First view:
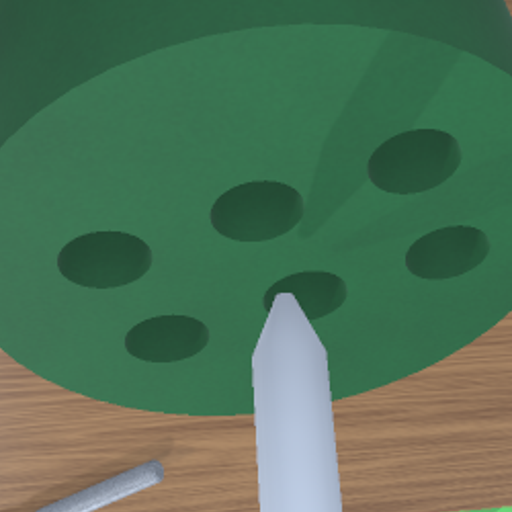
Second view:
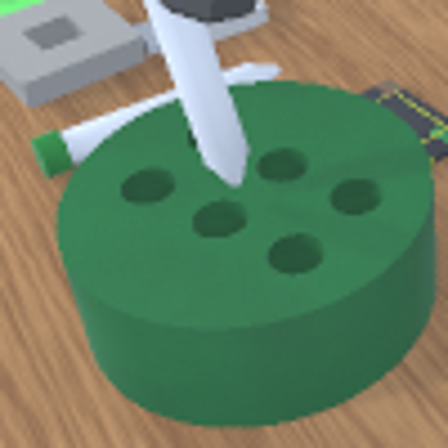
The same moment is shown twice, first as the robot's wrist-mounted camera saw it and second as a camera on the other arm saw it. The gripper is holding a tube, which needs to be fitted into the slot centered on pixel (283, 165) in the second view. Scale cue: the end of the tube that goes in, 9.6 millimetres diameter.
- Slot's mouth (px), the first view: (257, 212)
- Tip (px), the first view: (284, 296)
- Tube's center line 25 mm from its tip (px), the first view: (299, 484)
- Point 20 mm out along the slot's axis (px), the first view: (278, 347)
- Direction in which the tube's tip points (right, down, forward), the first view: [-0.08, -0.77, 0.63]
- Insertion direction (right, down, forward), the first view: [-0.15, -0.70, 0.70]
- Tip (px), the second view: (236, 183)
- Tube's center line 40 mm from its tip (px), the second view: (184, 36)
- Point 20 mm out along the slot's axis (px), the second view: (272, 96)
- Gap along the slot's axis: 4.2 mm
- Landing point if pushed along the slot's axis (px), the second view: (238, 196)
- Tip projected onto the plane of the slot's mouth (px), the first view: (280, 271)
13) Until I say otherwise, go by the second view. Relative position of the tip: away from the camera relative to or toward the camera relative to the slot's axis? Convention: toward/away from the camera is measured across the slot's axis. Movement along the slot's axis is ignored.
Toward
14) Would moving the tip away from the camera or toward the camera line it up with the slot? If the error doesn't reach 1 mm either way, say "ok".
Away
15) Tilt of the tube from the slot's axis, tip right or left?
Right
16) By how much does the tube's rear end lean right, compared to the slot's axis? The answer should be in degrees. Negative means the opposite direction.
-7
